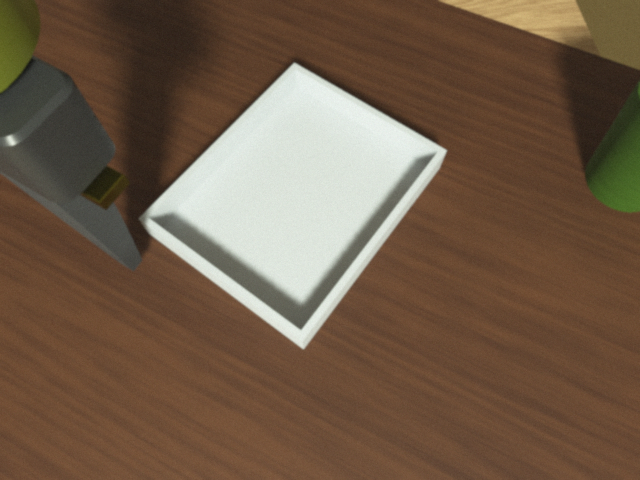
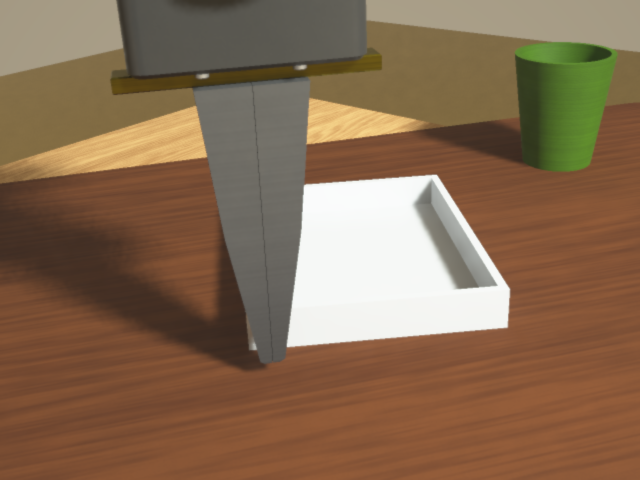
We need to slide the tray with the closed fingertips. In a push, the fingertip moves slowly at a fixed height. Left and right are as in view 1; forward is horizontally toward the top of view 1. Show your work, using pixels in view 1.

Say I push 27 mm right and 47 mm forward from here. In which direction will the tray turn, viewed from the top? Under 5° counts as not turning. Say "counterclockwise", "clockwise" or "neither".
Center of mass: (298, 195)
Path: (132, 262) to (188, 192)
Looking along the push, its line passes 59 mm left of the center of mass.
Pushing on the left turns it clockwise.
Answer: clockwise
